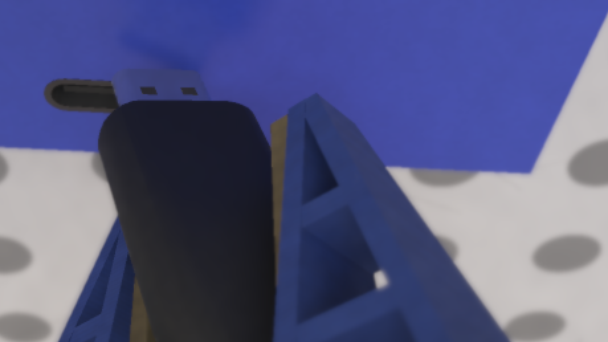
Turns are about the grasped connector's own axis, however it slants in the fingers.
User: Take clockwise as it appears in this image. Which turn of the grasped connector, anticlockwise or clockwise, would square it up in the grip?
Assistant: clockwise
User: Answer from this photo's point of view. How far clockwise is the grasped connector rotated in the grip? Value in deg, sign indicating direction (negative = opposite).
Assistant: -29.8
